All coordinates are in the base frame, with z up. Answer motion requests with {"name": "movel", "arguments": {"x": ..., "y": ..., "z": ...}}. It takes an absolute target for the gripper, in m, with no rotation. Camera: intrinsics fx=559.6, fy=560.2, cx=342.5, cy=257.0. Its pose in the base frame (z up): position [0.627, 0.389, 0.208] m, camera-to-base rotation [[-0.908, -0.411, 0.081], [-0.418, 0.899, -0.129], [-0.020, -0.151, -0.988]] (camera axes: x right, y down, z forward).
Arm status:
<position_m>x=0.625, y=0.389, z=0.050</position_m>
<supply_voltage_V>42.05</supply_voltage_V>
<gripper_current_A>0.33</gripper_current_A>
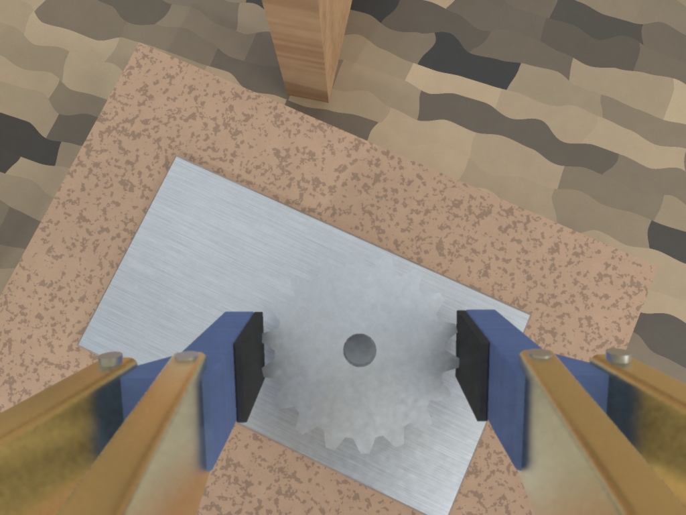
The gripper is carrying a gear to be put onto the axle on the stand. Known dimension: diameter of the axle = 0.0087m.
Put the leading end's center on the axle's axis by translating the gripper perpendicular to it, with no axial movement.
{"name": "movel", "arguments": {"x": 0.625, "y": 0.389, "z": 0.050}}
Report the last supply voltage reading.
42.05 V
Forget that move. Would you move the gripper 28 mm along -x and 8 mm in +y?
{"name": "movel", "arguments": {"x": 0.597, "y": 0.397, "z": 0.050}}
